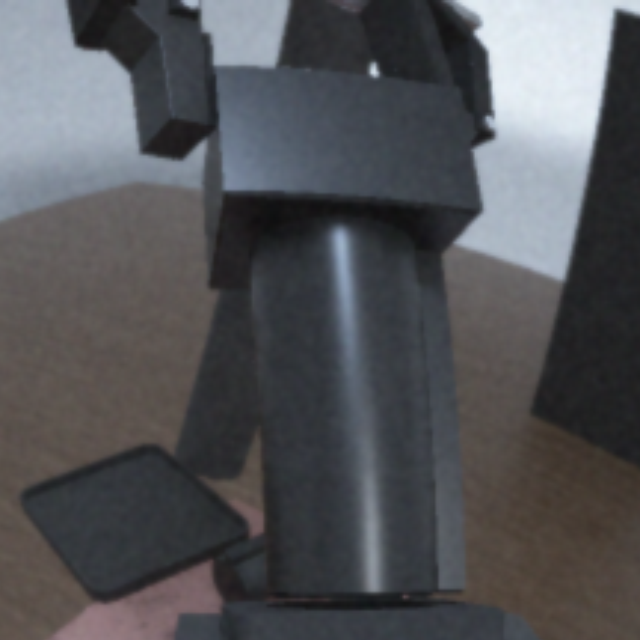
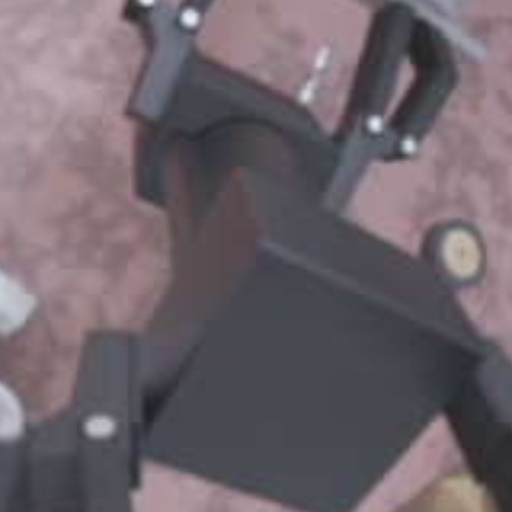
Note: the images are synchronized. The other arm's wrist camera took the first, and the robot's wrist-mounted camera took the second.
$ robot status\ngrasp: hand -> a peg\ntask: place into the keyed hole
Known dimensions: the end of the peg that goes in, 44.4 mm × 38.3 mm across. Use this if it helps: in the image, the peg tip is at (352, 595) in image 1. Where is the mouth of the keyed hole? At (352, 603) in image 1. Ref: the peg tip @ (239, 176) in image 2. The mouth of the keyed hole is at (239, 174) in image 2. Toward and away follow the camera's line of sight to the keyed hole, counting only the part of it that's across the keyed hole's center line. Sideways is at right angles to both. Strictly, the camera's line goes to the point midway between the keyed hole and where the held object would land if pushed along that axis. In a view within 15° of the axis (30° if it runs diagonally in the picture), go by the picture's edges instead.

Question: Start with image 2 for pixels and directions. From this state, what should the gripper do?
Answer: It's lined up and straight, so guide it straight in.
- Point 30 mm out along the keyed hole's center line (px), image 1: (348, 469)
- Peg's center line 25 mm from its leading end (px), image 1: (348, 482)
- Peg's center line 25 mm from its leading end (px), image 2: (250, 208)
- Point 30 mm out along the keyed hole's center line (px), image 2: (252, 212)
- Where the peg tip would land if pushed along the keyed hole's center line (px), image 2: (238, 174)
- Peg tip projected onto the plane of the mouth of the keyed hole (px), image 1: (352, 603)
